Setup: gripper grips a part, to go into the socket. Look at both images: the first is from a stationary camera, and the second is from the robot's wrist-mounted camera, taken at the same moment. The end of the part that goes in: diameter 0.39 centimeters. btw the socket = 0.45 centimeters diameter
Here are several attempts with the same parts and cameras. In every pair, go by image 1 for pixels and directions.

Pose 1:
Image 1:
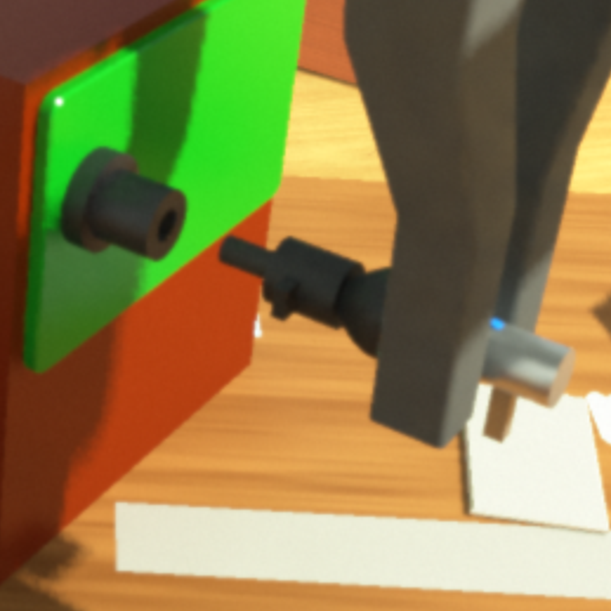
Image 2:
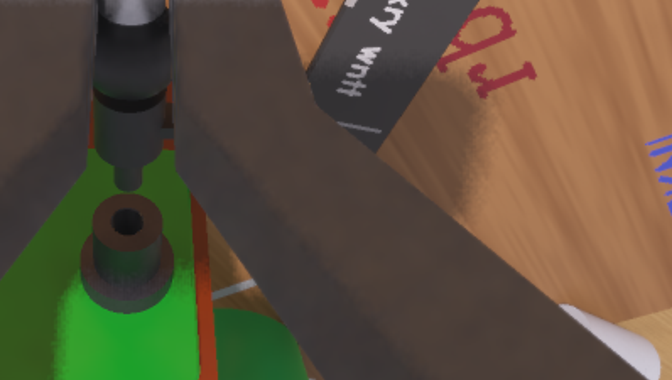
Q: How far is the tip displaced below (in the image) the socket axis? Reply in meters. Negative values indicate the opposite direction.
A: 0.0000
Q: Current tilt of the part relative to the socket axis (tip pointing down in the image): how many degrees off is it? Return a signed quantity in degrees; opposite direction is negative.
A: 0

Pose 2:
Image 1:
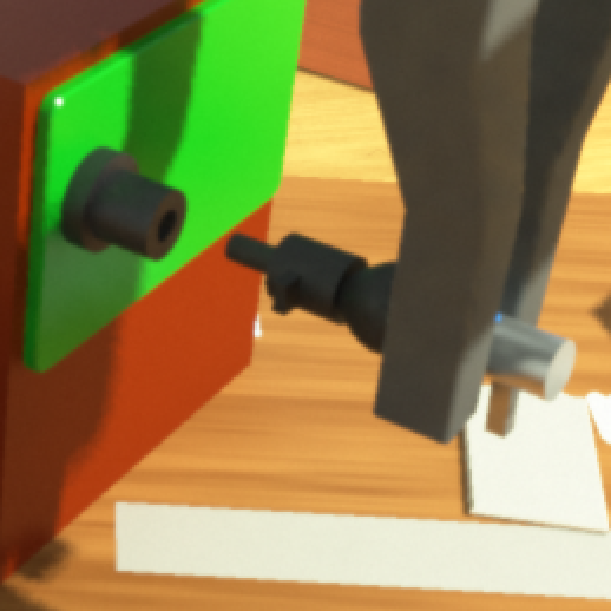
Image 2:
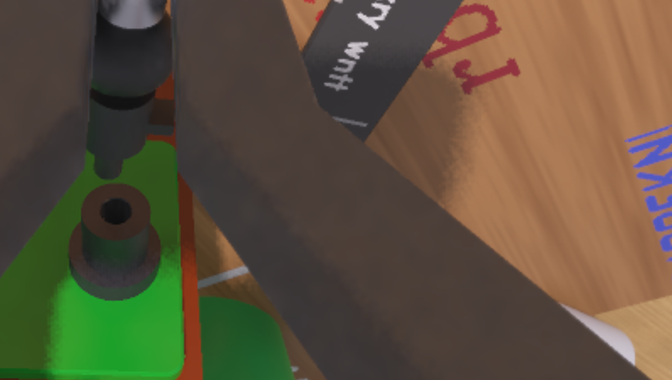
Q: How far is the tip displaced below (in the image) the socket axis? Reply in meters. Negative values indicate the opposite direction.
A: -0.0007
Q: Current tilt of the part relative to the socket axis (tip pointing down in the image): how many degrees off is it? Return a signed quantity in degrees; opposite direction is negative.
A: 0

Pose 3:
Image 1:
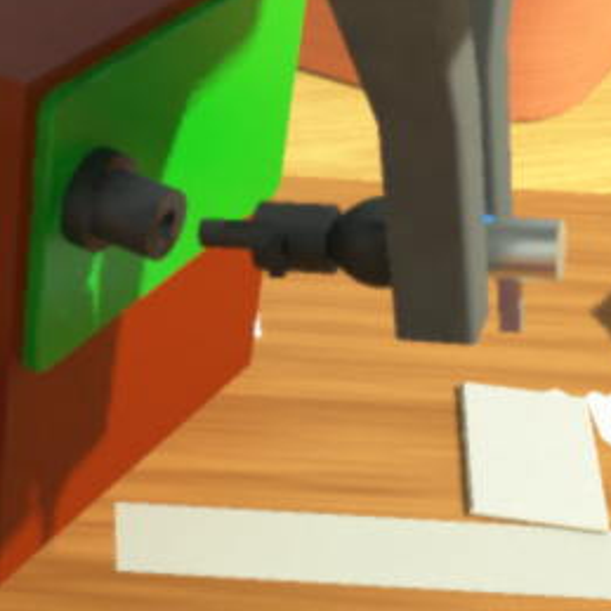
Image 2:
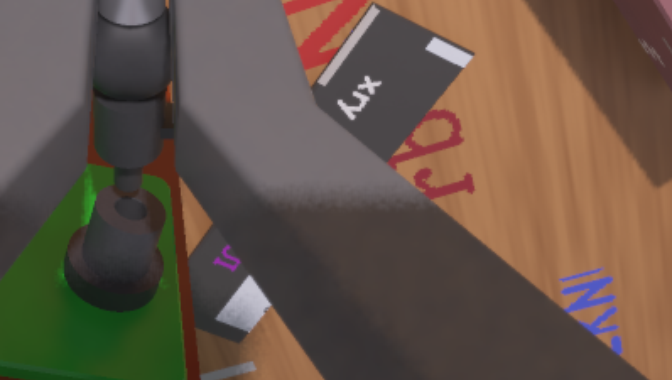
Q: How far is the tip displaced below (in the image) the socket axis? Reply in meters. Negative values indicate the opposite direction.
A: -0.0008
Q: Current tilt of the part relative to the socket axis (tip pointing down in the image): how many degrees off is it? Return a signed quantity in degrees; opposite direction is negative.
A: 17
